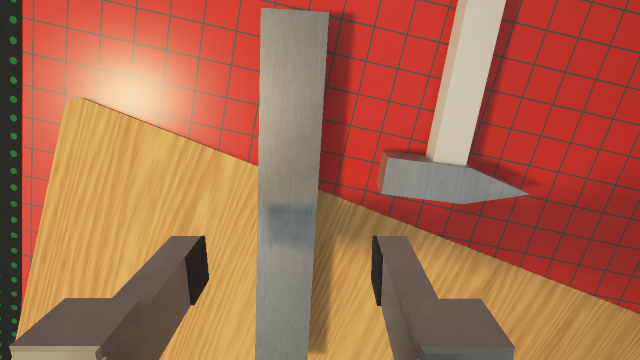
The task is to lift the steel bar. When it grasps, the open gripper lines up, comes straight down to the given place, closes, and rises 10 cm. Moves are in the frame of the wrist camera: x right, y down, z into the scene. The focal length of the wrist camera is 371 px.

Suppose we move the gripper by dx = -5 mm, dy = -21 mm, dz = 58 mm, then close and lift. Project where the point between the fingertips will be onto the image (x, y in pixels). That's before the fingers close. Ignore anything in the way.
(288, 204)

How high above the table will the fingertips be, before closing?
7 mm

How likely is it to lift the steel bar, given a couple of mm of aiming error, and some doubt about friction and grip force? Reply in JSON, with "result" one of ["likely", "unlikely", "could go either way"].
{"result": "likely"}

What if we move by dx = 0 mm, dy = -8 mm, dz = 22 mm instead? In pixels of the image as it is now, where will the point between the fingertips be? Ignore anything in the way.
(292, 232)
